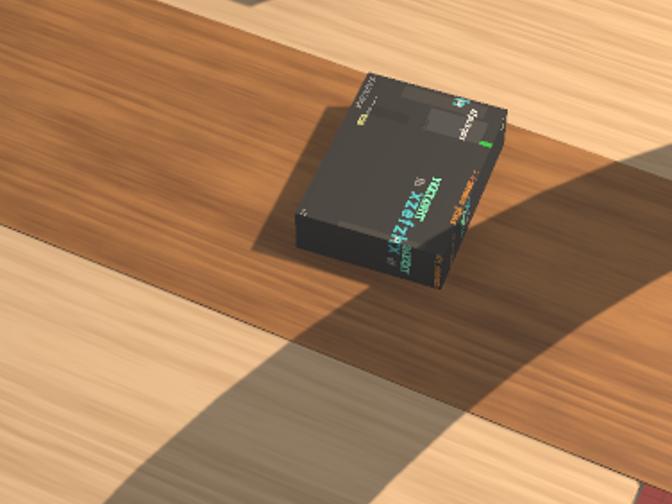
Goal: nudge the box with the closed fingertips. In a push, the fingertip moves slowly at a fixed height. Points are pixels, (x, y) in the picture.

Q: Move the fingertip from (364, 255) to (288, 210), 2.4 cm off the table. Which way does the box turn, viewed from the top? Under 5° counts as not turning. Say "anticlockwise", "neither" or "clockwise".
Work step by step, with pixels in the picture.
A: In the picture, it goes mostly left.
The center of mass is at (403, 177). Projected to the push's height, it's at (403, 167).
The push's line passes below the center of mass.
Pushing left, below the center of mass, turns it clockwise.
Answer: clockwise
